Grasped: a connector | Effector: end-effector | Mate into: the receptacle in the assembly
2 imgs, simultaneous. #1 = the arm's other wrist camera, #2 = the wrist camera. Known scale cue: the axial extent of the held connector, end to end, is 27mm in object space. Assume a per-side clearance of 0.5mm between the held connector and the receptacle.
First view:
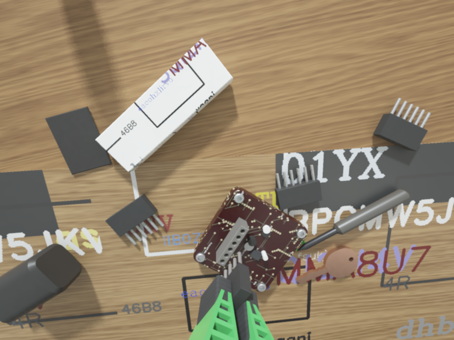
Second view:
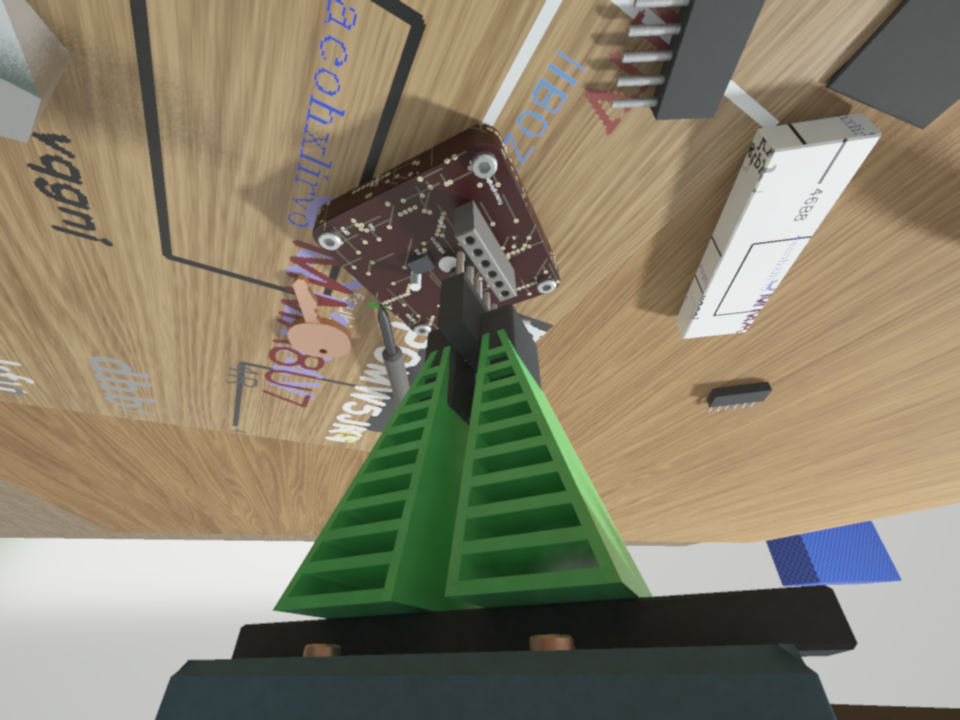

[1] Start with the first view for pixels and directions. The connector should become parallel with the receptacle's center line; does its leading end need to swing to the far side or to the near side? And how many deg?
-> Far side, 5°
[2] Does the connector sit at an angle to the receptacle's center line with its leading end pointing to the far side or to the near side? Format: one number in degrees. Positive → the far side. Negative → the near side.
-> -5
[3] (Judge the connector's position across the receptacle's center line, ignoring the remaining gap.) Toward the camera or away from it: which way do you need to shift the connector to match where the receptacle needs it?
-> Toward
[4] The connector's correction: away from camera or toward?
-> Toward the camera.
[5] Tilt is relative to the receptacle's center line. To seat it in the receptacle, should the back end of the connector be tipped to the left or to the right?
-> right
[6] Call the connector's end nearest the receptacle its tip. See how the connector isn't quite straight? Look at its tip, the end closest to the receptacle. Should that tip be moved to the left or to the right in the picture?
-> Left
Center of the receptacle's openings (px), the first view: (232, 246)
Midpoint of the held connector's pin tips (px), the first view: (227, 268)
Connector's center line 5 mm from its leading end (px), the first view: (227, 274)
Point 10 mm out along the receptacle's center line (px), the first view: (233, 256)
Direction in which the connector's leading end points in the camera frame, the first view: [0.00, -0.31, 0.95]
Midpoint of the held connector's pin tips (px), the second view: (482, 288)
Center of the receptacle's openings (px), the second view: (488, 269)
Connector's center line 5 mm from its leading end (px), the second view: (482, 300)
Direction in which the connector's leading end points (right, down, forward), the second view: [0.00, -0.80, 0.60]
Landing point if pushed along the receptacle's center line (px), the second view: (480, 255)
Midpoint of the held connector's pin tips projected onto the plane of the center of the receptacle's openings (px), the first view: (226, 254)
